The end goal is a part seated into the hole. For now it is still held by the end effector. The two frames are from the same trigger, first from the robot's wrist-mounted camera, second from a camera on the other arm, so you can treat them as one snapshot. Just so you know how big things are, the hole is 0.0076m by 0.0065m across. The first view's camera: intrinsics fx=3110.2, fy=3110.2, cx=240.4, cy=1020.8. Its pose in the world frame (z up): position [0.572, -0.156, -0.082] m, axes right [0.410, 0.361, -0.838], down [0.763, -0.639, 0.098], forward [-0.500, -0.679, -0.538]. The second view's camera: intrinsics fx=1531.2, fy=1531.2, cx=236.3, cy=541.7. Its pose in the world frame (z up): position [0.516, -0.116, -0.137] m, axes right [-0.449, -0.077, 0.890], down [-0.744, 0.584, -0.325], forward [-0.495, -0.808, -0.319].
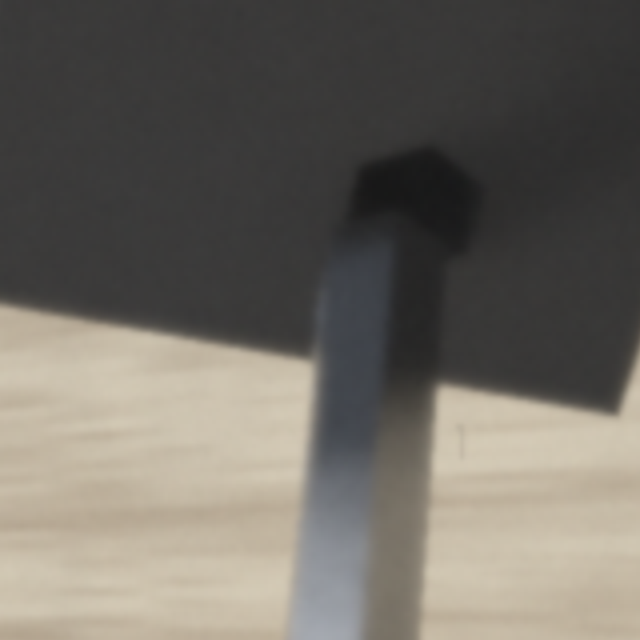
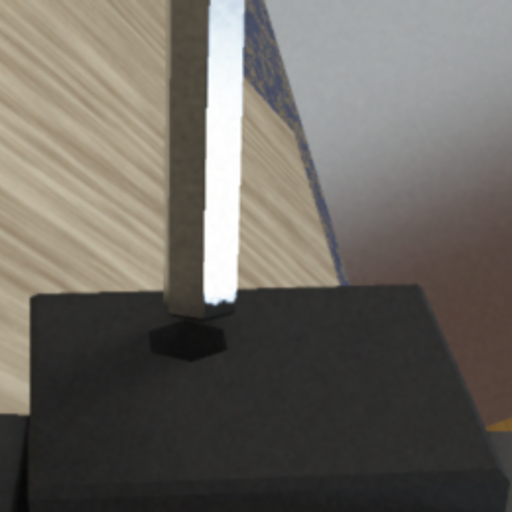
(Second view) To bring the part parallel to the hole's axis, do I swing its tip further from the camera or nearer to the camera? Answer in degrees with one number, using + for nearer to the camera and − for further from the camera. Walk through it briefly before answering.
Tip at (199, 310)
20 mm back along its center line: (203, 71)
If it were straight, that would be at (201, 82)
The difference has a component of 14.3 px further from the camera
At about 4.3 px/mm, that's 14.3 / 4.3 = 3.3 mm
Its tail end leans asin(3.3 / 20) = 9° that way, so its tip points nearer to the camera
Answer: -9
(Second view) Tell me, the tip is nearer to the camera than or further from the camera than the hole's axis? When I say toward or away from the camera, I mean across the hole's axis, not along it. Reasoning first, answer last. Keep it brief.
The second view: tip at (199, 310), hole at (187, 340)
The first view: tip at (384, 256), hole at (414, 209)
Let g be the gap along the axis, d the offset away from the second view's camera, and s the offset to the right in the second view
s ≈ 1.0 mm
In the second view it looks 2.6 mm out along the axis: 0.88 g + 0.48 d = 2.6
In the first view it looks 2.2 mm out along the axis: 0.52 g + 0.81 d - 0.27 s = 2.2
Solving: g = 2.0 mm, d = 1.8 mm
Answer: Further
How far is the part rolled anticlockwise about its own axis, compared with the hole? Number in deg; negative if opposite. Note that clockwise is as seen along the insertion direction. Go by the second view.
+2
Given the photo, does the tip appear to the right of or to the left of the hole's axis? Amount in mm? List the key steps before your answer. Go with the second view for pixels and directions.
Tip at (199, 310), hole at (187, 340)
Gap along the axis ≈ 1.9 mm
Pushed straight in, it lands at (198, 330)
Its miss has a component of 11.1 px to the right
Scale that way ≈ 11.57 px/mm
Offset = 11.1 / 11.57 = 1.0 mm
Answer: Right, 1.0 mm
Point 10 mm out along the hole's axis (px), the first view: (414, 322)
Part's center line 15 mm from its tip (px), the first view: (366, 471)
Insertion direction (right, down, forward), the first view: [0.04, -0.72, 0.69]
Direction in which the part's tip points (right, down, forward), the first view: [0.08, -0.82, 0.57]
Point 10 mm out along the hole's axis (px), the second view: (188, 232)
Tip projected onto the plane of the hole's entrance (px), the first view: (384, 235)
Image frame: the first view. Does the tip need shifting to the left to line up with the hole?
No
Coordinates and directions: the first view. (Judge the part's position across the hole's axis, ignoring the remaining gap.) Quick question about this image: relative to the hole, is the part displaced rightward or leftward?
It's displaced leftward.
